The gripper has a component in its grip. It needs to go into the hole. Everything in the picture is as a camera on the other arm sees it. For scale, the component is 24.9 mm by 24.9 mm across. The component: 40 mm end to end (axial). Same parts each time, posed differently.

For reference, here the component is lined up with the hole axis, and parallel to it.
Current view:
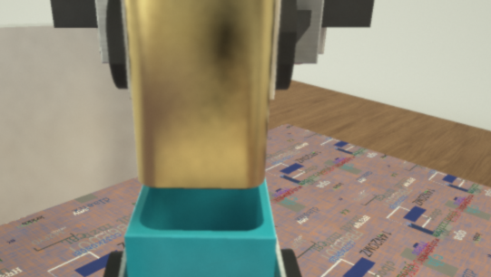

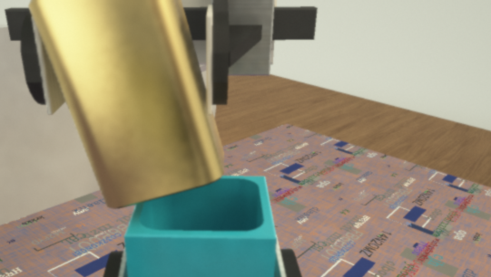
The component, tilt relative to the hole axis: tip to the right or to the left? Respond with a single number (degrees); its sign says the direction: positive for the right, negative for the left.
16

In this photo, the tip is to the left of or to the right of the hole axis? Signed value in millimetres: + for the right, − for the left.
-7.2

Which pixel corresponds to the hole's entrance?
(202, 201)

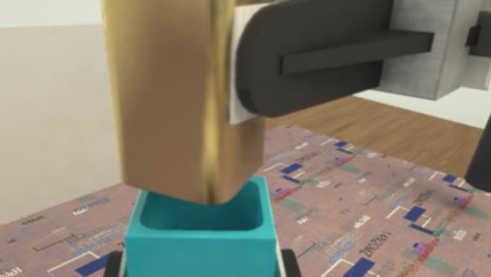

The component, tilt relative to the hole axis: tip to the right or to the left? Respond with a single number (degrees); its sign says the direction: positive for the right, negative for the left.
0

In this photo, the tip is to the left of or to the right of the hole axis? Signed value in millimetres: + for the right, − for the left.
-1.9

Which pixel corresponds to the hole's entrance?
(202, 201)

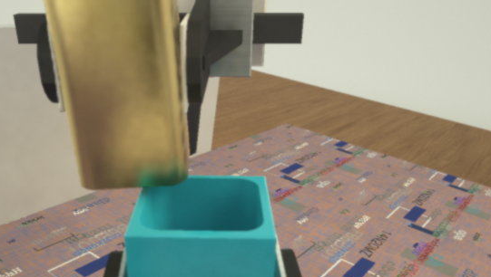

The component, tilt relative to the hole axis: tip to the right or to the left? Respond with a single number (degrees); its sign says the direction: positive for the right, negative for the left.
3

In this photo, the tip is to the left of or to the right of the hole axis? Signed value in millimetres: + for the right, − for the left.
-14.6

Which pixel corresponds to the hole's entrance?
(202, 201)

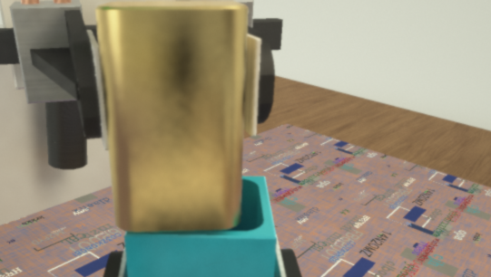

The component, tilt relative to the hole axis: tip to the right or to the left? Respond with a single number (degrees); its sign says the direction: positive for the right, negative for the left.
0

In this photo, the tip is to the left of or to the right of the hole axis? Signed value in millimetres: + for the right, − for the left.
-5.4

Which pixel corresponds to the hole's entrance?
(202, 201)

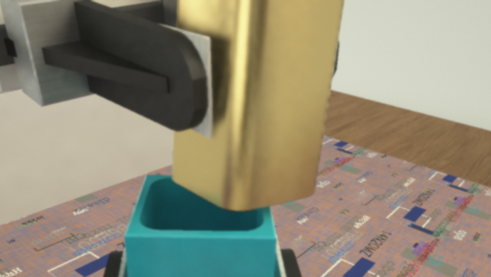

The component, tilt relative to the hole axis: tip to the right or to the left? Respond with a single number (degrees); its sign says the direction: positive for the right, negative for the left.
-3

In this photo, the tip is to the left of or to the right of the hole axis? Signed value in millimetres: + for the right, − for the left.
8.5

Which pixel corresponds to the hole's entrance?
(202, 201)

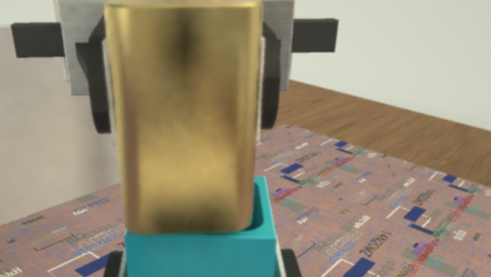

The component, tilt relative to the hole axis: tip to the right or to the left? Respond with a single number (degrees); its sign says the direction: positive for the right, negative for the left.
0

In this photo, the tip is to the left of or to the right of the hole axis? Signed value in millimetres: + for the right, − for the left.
-3.4

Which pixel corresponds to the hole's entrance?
(202, 201)

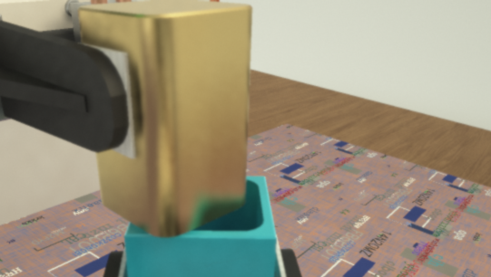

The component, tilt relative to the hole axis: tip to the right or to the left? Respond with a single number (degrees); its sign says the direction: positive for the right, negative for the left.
0

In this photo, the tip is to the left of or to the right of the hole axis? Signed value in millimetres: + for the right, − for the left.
-6.5

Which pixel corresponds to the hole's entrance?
(202, 201)
